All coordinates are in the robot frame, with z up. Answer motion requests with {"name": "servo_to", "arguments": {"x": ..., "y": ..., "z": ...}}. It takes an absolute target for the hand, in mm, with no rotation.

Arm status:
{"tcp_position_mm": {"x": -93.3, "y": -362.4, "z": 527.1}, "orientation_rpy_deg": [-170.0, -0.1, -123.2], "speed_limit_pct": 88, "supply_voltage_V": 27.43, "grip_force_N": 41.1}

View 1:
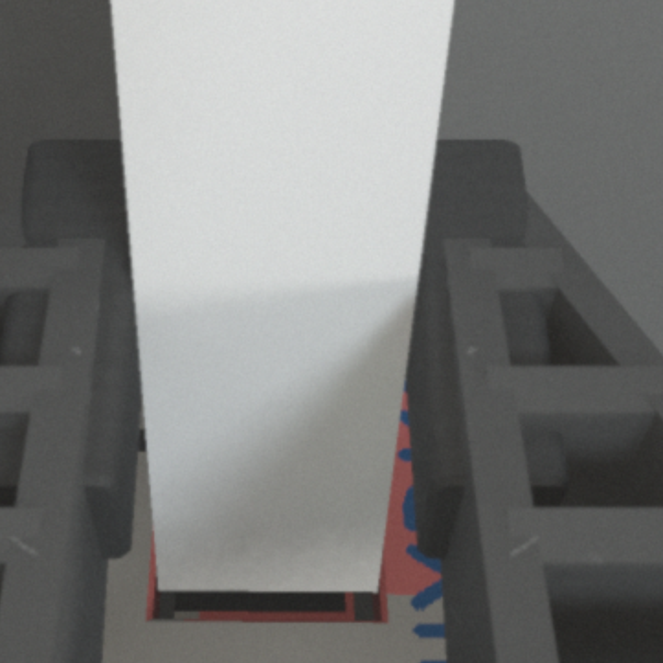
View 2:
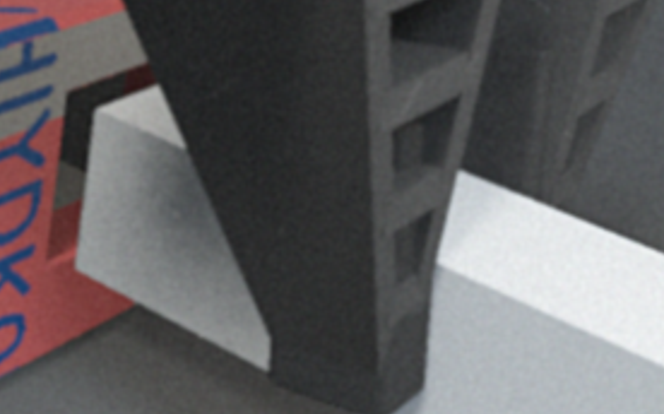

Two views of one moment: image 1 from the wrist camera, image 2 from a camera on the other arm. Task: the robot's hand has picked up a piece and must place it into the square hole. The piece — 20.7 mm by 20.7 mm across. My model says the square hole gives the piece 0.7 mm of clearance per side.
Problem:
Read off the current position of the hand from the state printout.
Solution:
{"x": -93.3, "y": -362.4, "z": 527.1}
